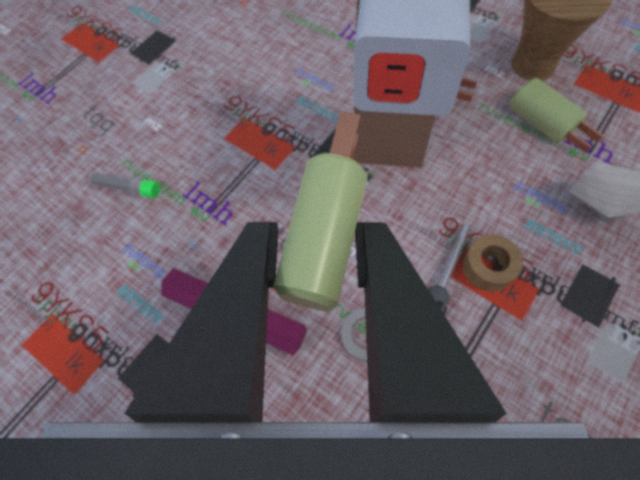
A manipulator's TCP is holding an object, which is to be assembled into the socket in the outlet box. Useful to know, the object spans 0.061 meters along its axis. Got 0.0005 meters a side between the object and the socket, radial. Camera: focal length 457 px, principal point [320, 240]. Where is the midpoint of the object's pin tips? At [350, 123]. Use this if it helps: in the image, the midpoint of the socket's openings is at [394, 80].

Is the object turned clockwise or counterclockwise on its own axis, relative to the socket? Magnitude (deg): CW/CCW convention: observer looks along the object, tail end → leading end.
clockwise, 3°
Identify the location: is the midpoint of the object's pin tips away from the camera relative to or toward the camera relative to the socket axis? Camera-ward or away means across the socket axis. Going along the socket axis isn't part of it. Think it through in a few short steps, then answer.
Leading end at [350, 123], socket at [394, 80]
Gap along the axis ≈ 35.5 mm
Pushed straight in, it lands at [359, 45]
Its miss has a component of 32.0 px toward the camera
Scale that way ≈ 2.06 px/mm
Offset = 32.0 / 2.06 = 15.5 mm
Final answer: toward
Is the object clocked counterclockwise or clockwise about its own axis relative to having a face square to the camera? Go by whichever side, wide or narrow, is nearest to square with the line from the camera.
counterclockwise
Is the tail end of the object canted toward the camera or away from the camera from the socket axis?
away
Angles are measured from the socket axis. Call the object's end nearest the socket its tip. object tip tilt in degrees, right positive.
7
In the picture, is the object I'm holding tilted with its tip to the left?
No
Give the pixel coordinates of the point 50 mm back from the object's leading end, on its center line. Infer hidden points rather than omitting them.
[313, 267]
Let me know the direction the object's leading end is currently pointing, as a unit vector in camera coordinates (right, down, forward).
[0.24, -0.94, 0.24]
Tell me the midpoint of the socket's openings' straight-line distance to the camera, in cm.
19.2 cm
